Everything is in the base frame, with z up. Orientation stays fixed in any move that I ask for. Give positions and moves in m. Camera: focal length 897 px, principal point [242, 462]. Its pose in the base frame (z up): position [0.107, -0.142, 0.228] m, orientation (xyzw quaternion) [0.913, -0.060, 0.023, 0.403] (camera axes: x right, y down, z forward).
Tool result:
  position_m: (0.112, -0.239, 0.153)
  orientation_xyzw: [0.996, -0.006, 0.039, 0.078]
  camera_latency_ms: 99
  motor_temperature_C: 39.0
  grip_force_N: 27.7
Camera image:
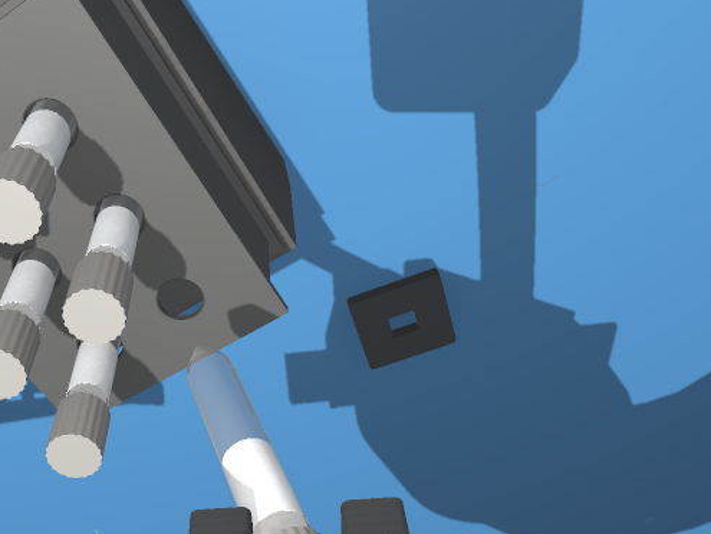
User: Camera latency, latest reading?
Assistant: 99 ms

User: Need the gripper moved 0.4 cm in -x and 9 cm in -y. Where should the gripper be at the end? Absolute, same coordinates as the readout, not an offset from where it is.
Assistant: (0.108, -0.329, 0.153)

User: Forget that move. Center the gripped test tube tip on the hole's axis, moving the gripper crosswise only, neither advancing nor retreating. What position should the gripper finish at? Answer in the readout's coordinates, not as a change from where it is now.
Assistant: (0.106, -0.243, 0.153)
